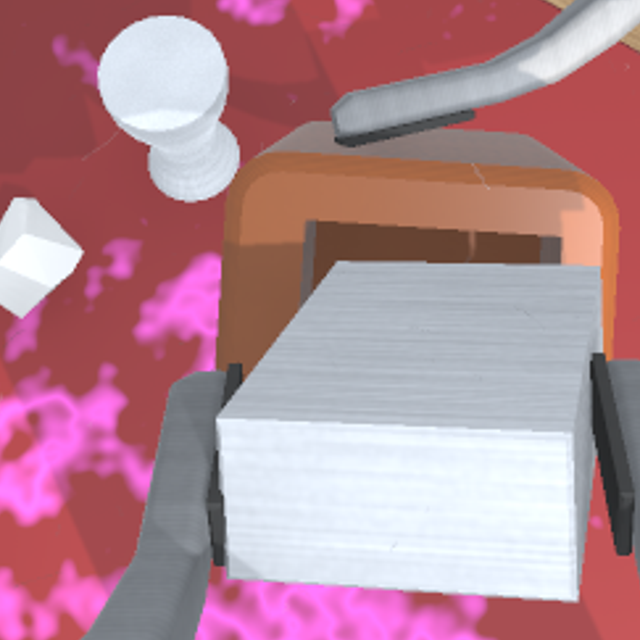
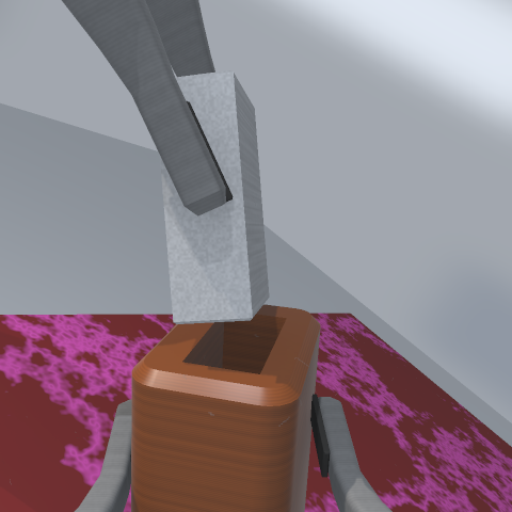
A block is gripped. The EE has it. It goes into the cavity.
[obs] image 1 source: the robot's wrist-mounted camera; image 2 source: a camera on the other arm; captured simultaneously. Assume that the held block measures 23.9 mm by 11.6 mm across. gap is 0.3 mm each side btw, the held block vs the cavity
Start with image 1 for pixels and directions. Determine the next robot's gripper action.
Swing the block's rear end 11° right and 9° up in the image, pivoting on its leading end. Twist it 5° clockwise, as seen from its rear end. Shift the block 3.5 mm left and 1.8 mm up in the image. Then push it straight in.
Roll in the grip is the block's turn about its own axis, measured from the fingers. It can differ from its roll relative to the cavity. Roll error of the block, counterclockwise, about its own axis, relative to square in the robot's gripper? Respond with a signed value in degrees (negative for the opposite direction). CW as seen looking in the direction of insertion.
+1
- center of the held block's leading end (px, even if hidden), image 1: (469, 323)
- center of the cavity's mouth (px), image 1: (429, 292)
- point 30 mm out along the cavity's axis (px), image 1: (436, 363)
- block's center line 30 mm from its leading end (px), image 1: (407, 474)
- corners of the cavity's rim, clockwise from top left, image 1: (305, 219), (562, 236), (554, 365), (296, 348)
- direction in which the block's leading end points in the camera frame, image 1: [0.20, -0.14, 0.97]
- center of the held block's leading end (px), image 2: (227, 310)
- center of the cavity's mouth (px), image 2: (240, 337)
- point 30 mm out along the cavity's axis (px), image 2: (249, 161)
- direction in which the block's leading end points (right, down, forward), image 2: [0.08, 1.00, 0.01]
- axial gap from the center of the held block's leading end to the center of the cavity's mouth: 6.0 mm
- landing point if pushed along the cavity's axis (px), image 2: (225, 344)
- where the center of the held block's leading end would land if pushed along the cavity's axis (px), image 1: (466, 311)
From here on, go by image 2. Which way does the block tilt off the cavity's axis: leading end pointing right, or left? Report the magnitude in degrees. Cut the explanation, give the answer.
right, 7°
